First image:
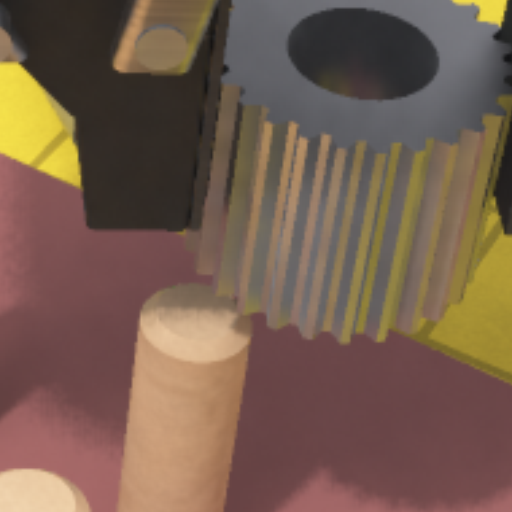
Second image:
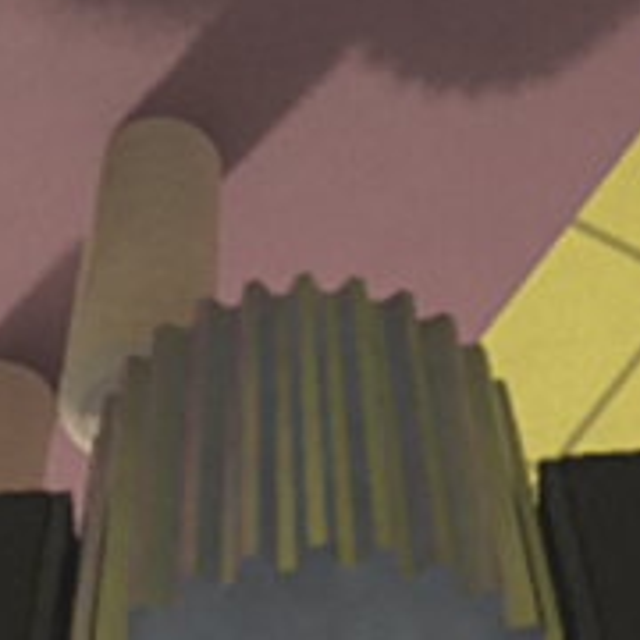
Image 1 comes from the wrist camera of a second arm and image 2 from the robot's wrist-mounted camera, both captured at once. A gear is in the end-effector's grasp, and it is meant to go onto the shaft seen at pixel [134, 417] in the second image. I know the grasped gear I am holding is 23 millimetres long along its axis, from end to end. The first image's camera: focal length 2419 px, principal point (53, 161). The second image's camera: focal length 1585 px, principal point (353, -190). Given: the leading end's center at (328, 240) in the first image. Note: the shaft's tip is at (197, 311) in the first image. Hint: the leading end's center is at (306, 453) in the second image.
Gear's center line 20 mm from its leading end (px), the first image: (358, 79)
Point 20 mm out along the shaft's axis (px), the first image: (219, 156)
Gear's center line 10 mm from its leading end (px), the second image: (311, 568)
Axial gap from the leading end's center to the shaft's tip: 7.6 mm
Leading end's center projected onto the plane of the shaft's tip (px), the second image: (303, 379)
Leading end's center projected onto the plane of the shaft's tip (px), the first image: (318, 296)

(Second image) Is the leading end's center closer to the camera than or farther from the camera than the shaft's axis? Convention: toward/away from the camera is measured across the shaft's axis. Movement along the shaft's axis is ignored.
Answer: Closer

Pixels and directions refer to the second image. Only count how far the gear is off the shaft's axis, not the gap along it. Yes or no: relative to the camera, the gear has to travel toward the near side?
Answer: No
